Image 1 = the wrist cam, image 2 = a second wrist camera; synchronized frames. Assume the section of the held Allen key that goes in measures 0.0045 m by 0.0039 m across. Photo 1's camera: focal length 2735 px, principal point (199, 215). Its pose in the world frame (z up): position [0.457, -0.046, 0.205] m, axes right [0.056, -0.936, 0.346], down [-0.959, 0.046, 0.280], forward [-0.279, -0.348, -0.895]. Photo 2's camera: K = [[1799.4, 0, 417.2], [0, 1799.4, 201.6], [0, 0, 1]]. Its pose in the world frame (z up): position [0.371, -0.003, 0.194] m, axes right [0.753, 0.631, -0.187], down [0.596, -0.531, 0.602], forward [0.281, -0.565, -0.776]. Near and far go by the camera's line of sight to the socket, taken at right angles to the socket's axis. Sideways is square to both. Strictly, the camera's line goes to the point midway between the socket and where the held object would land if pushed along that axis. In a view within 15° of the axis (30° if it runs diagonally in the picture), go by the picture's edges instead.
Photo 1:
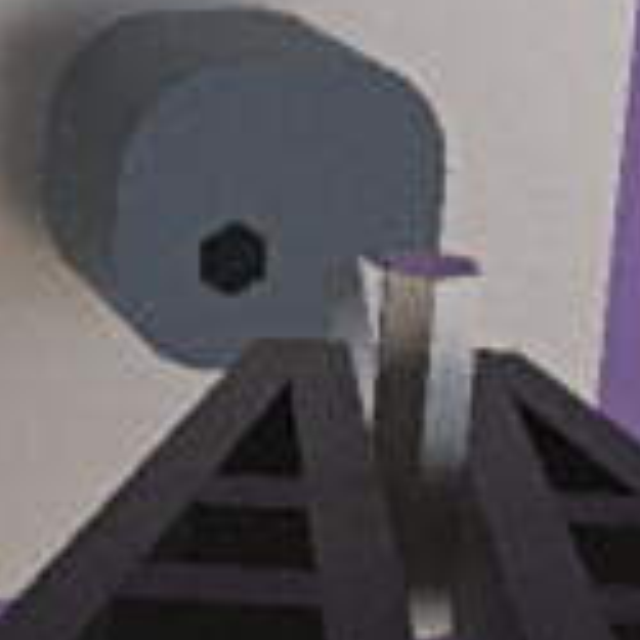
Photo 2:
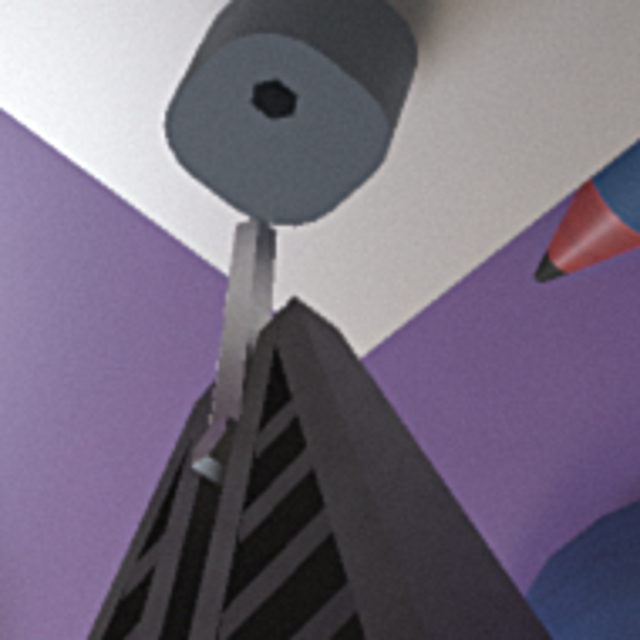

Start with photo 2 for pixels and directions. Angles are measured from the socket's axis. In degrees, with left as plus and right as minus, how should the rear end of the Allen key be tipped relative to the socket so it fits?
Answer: +6°

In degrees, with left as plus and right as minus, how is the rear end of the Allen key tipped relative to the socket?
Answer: -6°

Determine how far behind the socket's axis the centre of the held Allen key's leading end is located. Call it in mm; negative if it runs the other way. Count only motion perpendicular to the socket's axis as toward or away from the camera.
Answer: 1.4

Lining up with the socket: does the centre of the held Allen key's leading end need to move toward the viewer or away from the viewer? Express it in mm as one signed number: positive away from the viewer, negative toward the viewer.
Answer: -1.4

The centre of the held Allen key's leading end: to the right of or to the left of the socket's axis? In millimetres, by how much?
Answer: right, 3.6 mm

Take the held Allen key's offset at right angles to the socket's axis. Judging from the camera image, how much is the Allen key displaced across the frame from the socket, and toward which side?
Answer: 3.6 mm toward the right

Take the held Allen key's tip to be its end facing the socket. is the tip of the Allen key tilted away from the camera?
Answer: yes

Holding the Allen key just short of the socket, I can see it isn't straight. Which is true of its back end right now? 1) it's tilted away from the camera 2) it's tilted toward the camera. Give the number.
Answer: 2
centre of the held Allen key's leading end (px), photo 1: (355, 292)
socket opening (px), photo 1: (233, 259)
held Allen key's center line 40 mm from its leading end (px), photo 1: (405, 567)
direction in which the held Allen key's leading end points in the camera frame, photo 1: [0.00, -0.28, 0.96]
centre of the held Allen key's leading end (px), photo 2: (254, 236)
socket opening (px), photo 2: (274, 99)
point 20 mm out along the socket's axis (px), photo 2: (221, 219)
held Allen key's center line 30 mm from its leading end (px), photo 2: (240, 388)
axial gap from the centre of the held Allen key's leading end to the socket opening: 18.9 mm
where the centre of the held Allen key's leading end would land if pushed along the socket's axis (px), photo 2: (302, 123)
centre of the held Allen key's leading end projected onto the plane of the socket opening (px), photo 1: (239, 202)
